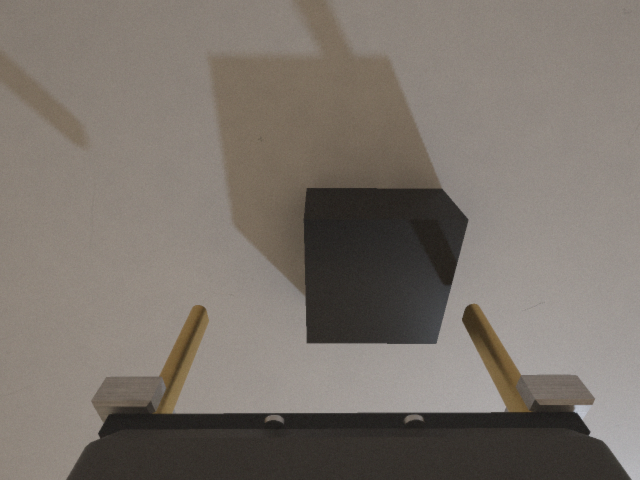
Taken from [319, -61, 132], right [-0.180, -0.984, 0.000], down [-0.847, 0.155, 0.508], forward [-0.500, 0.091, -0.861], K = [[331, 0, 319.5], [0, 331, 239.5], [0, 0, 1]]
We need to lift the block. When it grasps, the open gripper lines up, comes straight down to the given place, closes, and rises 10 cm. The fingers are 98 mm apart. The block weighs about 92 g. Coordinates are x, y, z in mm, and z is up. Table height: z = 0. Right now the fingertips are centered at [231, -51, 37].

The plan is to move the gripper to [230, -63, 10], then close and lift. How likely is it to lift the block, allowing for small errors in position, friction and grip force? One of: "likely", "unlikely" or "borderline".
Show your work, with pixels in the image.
Open fingertips: [251, 269] and [469, 268]
Their height above the table: 10 mm
Way in: clear.
The fingers overlap it by 19 mm from their tips.
Width at the pads: 56 mm
Once gripped, the pads press on it head-on.
Weight: about 92 g
Center of mass: [372, 267], 4 mm horizontally from the middle of where it's gripped
The pads can hold that.
Answer: likely

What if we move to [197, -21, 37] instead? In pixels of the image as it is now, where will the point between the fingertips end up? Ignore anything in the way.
[280, 379]

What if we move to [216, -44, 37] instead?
[323, 343]

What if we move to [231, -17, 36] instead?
[250, 323]
